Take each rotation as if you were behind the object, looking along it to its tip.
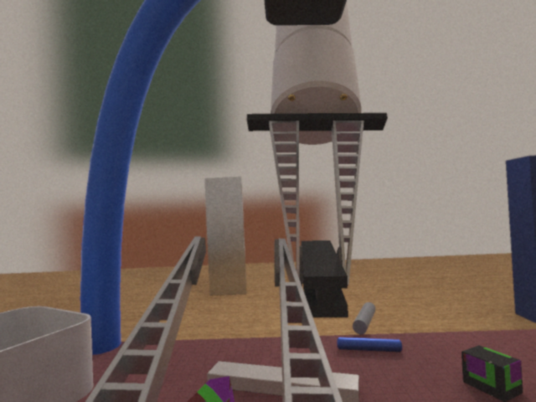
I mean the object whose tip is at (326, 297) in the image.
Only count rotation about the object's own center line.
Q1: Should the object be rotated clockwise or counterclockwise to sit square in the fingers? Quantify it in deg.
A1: counterclockwise, 3°

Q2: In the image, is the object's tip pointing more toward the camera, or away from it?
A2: toward
